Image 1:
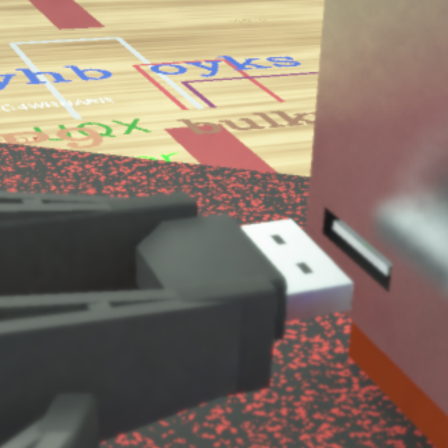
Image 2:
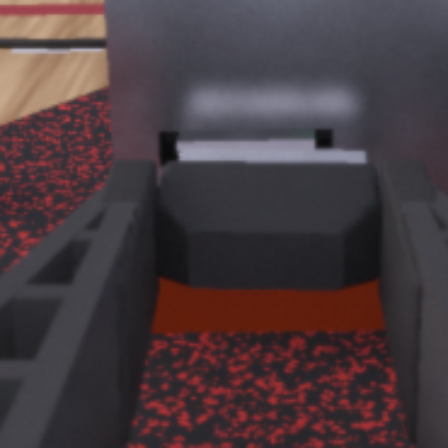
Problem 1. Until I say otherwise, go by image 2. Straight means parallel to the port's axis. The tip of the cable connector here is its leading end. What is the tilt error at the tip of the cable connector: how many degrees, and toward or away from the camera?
2° toward the camera
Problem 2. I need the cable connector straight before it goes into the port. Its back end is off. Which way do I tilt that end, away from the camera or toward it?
Toward the camera.
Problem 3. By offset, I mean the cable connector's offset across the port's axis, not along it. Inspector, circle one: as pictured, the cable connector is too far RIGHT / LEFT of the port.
Right
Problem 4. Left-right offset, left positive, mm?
-3.9 mm
